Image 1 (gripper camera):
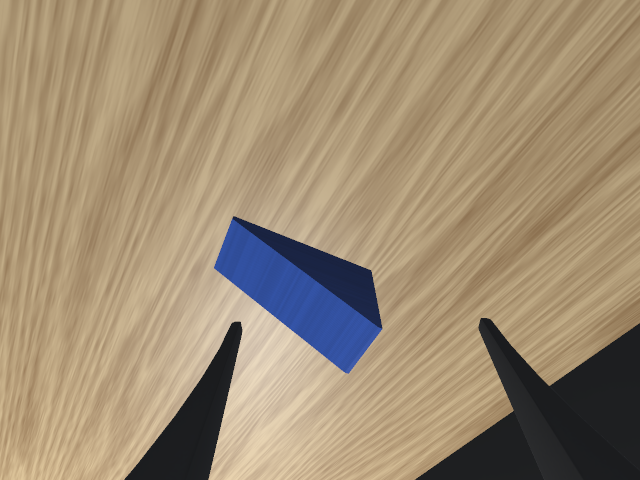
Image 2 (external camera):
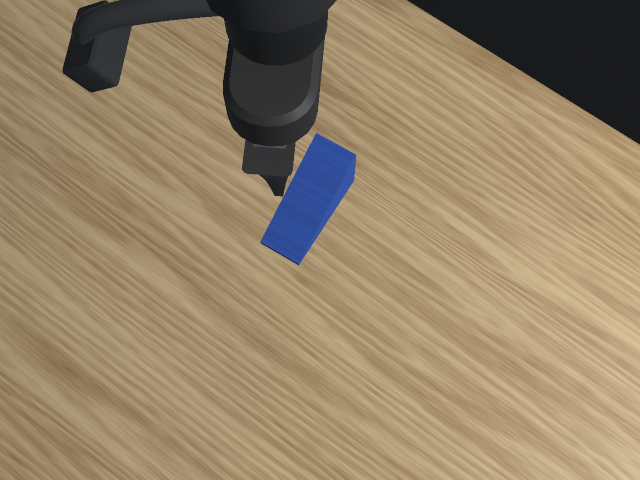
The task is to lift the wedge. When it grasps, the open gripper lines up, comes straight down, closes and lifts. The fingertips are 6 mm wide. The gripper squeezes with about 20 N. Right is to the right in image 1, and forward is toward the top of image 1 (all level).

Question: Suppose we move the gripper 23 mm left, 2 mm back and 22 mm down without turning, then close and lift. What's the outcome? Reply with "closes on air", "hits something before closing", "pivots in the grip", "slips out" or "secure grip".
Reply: closes on air
